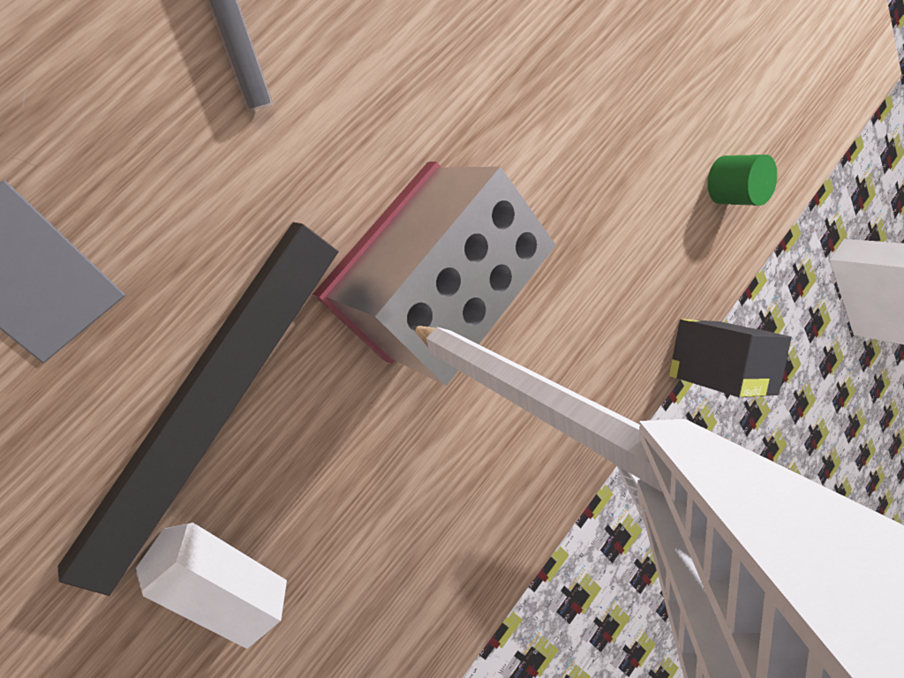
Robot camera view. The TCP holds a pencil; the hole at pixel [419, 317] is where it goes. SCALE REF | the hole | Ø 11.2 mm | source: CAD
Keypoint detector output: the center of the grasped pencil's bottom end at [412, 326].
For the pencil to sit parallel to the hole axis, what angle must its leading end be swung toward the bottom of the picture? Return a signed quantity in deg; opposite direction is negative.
3

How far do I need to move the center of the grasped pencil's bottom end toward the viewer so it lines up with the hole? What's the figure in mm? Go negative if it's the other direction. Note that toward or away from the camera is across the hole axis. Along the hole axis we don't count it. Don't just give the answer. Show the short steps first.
Leading end at [412, 326], hole at [419, 317]
Gap along the axis ≈ 9.7 mm
Pushed straight in, it lands at [399, 321]
Its miss has a component of 17.3 px toward the viewer
Scale that way ≈ 2.32 px/mm
Offset = 17.3 / 2.32 = 7.5 mm
Answer: -7.5

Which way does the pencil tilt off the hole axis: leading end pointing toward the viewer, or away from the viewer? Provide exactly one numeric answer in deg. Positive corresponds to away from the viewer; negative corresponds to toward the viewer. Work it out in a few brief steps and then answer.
Leading end at [412, 326]
50 mm back along its center line: [482, 365]
If it were straight, that would be at [499, 360]
The difference has a component of 13.2 px toward the viewer
At about 2.69 px/mm, that's 13.2 / 2.69 = 4.9 mm
Its tail end leans asin(4.9 / 50) = 6° that way, so its leading end points away from the viewer
Answer: 6
